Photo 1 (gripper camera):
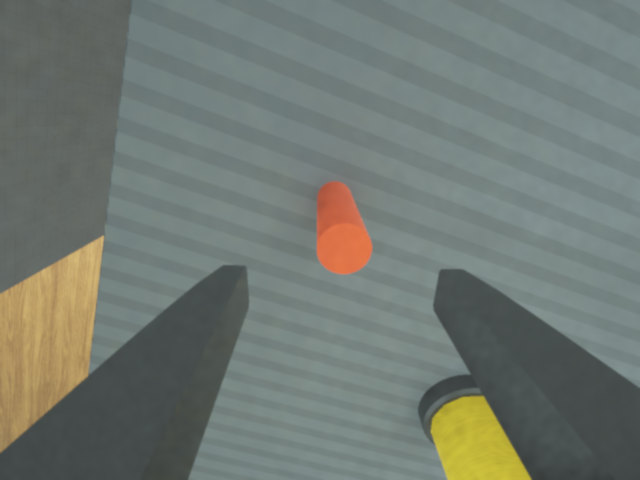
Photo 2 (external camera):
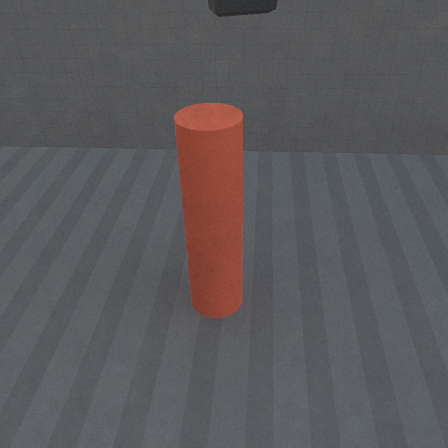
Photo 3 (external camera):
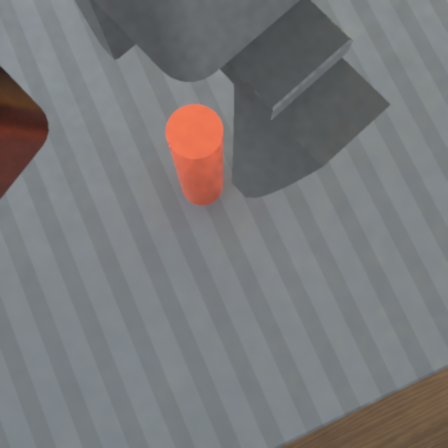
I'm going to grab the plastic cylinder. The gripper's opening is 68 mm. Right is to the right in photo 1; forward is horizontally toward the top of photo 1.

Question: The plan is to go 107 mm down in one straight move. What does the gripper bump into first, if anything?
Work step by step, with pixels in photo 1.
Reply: Path of the gripper's tip: (342, 286) to (331, 206)
Height above the table: 145 mm to 37 mm
Nothing is in the way.
Answer: Nothing
